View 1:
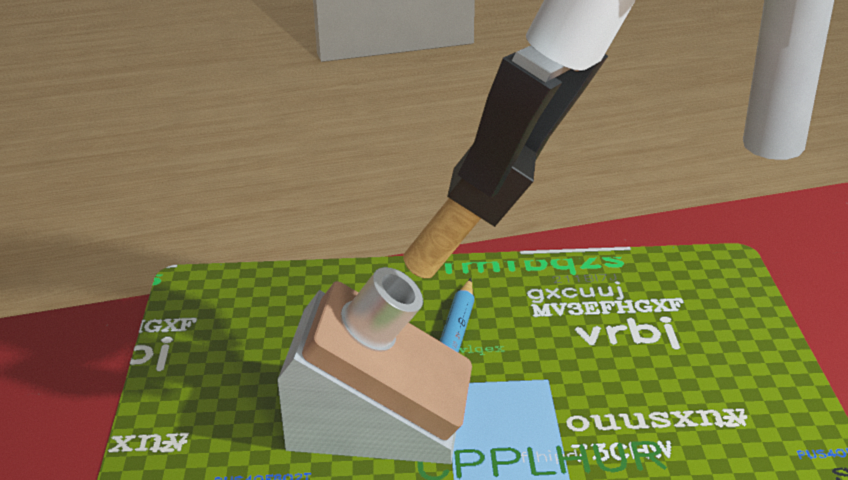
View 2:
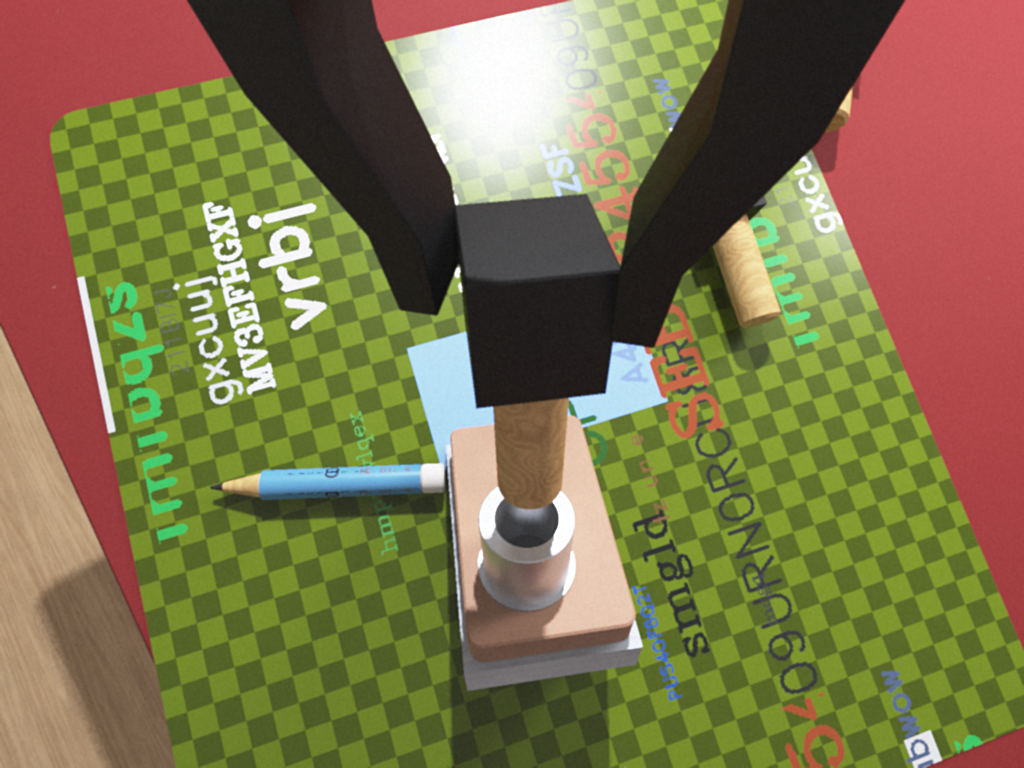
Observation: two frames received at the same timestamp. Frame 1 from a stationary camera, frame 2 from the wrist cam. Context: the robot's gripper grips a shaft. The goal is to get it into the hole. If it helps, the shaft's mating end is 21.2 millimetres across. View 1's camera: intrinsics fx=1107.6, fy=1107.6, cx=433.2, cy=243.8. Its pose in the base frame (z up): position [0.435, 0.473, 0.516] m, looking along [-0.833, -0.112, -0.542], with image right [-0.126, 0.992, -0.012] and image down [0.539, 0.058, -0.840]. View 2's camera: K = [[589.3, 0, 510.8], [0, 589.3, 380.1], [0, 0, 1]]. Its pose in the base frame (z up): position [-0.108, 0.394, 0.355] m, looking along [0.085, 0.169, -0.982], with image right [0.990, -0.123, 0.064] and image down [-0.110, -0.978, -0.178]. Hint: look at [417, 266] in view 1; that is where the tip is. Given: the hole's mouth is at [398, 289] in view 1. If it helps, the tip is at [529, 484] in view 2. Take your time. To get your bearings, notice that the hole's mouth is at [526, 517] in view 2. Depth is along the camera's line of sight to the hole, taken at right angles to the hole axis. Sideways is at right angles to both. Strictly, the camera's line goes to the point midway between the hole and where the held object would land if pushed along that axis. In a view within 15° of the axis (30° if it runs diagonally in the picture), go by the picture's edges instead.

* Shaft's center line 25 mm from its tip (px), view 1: [440, 237]
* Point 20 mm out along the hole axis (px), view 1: [416, 266]
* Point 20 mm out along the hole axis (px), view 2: [526, 485]
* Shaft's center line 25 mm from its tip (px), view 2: [530, 437]
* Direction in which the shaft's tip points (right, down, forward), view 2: [0.02, 0.69, 0.72]
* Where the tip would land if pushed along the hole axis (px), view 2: [529, 518]
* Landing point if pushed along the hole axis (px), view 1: [397, 289]
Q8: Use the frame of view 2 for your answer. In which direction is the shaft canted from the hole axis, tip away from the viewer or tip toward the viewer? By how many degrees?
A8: 0°
